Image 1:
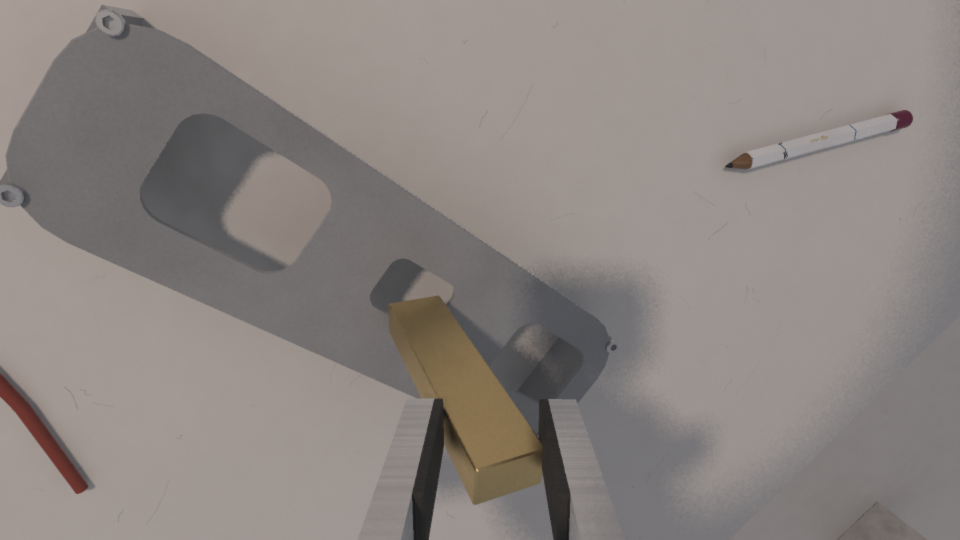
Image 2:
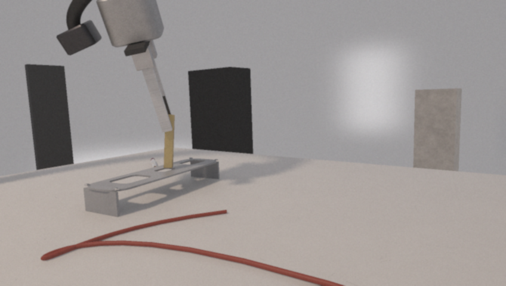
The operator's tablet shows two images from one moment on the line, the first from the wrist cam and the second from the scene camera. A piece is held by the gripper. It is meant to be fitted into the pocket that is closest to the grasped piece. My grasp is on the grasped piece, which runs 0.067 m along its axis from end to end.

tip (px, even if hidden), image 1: [414, 313]
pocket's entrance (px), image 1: [413, 295]
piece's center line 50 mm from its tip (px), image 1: [477, 421]
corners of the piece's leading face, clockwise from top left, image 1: [389, 304], [438, 295], [437, 322], [390, 331]
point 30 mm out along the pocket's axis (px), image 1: [436, 343]
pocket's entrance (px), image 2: [164, 169]
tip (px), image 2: [168, 167]
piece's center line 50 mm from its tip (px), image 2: [169, 128]
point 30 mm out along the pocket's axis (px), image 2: [163, 146]
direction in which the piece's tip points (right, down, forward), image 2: [-0.04, 1.00, 0.02]
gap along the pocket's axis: 3 mm
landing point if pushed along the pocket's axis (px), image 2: [168, 169]
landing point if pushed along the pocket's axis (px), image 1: [412, 309]
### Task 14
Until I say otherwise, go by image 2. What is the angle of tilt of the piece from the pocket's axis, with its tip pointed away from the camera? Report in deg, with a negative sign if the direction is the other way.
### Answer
-5
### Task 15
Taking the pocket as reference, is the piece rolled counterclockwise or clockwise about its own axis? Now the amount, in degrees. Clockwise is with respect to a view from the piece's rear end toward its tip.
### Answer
counterclockwise, 37°
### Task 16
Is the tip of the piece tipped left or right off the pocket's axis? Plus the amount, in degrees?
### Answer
left, 5°
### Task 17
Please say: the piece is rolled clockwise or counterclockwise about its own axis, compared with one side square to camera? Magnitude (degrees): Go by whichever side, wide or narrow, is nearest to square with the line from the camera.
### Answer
Can't tell exactly from this view: probably between 27° clockwise and 9° counterclockwise. A closer look or another angle would help.
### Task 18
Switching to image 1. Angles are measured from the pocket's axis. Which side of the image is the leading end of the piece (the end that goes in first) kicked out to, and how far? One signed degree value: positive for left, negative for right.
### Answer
3°
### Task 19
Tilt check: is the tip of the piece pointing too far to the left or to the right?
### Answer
left
